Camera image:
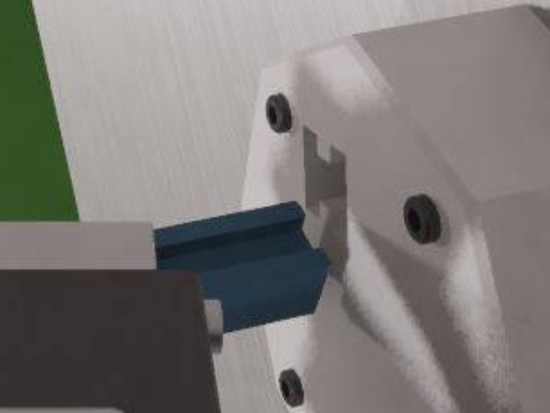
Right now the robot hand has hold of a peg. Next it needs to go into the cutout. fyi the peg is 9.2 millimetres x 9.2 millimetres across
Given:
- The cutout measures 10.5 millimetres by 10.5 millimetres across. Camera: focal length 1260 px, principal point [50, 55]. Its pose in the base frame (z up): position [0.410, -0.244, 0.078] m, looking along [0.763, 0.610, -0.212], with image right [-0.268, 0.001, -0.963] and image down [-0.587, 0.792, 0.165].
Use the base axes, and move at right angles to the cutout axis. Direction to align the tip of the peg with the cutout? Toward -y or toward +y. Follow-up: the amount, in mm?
8.3 mm -y
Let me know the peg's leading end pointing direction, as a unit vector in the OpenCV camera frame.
[0.96, -0.16, 0.22]
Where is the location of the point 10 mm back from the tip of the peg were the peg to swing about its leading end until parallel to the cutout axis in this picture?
[226, 273]
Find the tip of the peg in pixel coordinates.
[309, 256]
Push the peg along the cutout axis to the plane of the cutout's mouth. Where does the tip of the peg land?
[325, 252]
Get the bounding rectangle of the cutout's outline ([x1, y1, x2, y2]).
[302, 126, 347, 240]
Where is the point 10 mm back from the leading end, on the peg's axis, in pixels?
[227, 273]
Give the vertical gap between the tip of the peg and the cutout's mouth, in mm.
2.0
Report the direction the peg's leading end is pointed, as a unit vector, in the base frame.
[0.01, 0.01, -1.00]
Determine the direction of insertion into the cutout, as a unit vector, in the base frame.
[0.00, 0.00, -1.00]
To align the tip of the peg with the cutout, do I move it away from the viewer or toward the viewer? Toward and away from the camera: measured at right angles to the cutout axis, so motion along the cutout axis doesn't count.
Toward
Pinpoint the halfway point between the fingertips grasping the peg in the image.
[50, 280]
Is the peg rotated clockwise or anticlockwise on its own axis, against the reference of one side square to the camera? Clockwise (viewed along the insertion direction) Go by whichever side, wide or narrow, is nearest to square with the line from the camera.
Anticlockwise
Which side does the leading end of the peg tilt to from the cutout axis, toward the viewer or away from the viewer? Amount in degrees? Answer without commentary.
1° away
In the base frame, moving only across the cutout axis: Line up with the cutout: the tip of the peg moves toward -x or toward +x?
+x
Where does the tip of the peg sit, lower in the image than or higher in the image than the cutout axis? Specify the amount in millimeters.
7.6 mm lower
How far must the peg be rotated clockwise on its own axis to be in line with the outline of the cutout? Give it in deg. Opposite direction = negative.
-28
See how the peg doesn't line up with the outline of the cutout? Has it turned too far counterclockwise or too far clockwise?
clockwise
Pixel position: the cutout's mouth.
[324, 182]
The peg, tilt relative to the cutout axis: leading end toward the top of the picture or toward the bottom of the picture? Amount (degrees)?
0°
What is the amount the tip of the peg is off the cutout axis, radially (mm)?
8.7
